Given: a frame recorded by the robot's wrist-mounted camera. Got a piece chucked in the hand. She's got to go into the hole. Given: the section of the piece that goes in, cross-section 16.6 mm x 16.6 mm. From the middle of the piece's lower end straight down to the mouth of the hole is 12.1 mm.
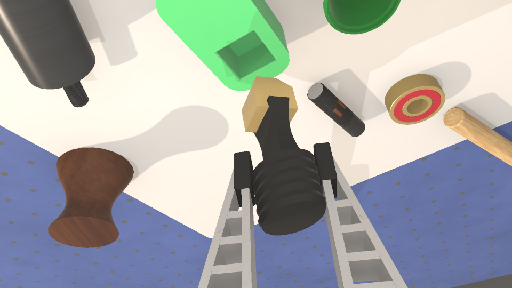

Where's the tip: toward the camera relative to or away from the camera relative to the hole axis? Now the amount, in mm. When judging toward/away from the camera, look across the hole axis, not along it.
away, 5.7 mm

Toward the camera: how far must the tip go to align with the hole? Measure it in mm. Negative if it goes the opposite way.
5.7

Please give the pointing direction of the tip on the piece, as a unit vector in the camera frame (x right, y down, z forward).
[-0.16, -0.83, 0.54]

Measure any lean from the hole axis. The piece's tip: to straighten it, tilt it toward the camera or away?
Away, by 6.4°.

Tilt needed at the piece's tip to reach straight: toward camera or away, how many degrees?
Away, 6.4°

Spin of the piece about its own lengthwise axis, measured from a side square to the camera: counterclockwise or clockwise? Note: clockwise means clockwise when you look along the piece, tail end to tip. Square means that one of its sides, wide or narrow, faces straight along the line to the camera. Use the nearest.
clockwise

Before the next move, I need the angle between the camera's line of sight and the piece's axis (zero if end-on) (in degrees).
49.4 degrees

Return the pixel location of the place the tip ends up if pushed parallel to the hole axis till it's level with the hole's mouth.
[260, 65]

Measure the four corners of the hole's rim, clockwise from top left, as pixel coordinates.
[216, 52], [254, 31], [276, 60], [240, 79]

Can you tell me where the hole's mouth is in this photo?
[246, 56]

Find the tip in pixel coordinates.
[263, 84]

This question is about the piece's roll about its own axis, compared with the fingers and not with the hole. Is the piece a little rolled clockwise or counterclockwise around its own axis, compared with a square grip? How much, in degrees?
clockwise, 23.6 degrees

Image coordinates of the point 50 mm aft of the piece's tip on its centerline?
[286, 189]

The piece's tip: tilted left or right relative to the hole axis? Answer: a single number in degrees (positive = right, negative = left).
-3.0

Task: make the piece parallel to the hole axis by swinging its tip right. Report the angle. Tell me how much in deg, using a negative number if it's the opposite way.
3.0
